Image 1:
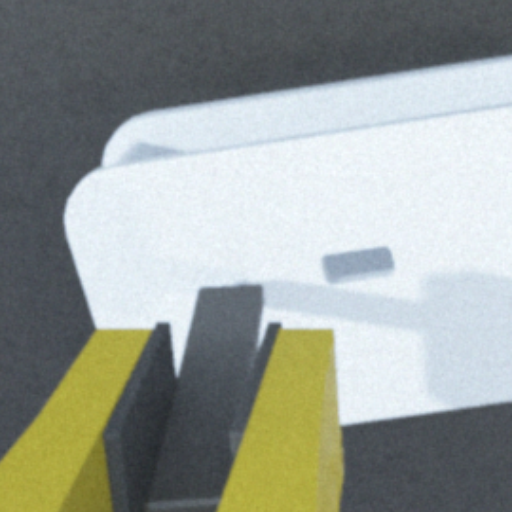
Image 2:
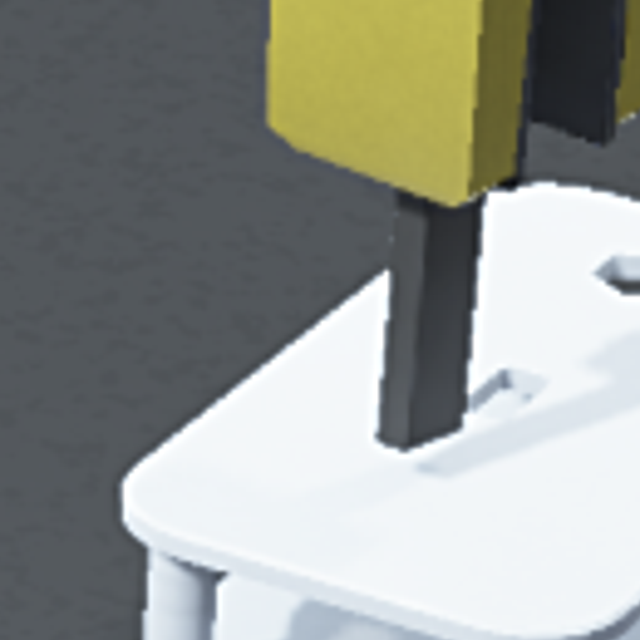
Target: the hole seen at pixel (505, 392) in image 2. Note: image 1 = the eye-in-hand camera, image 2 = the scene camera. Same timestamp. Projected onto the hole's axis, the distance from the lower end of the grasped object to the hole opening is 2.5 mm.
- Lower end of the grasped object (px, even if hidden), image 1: x=231, y=295
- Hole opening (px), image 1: x=358, y=266
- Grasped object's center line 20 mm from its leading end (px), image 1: x=216, y=374
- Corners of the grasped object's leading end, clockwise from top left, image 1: x=201, y=288, x=260, y=285, x=261, y=303, x=203, y=306
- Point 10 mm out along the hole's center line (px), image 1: x=348, y=307
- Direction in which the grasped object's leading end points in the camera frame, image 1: [-0.12, -0.31, 0.94]
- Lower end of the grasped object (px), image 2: x=419, y=439
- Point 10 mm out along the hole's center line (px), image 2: x=516, y=271
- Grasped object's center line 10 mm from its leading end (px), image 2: x=431, y=307
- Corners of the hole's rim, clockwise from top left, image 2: x=454, y=406, x=506, y=363, x=556, y=378, x=505, y=421
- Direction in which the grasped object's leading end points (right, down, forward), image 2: [-0.10, 0.94, 0.32]
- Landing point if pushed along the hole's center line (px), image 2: x=416, y=470
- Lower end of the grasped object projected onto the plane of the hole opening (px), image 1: x=235, y=285

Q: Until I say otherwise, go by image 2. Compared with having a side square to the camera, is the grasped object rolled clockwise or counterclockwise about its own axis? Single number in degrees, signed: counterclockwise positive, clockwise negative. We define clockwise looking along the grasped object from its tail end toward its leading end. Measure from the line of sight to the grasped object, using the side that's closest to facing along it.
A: -34

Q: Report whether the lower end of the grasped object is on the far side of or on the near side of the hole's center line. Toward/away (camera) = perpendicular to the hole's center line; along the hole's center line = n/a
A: Near side

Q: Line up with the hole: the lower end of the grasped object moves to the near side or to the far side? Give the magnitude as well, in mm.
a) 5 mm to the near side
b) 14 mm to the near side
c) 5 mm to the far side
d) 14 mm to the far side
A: d

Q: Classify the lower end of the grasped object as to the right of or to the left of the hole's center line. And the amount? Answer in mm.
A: 6 mm left

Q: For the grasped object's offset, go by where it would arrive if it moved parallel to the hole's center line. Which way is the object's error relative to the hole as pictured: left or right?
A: Left

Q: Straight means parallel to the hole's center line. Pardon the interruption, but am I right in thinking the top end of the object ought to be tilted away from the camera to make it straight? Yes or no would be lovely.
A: No

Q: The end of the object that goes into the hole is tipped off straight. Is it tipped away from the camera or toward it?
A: toward

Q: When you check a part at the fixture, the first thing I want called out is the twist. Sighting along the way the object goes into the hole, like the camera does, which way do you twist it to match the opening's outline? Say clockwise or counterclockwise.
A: counterclockwise
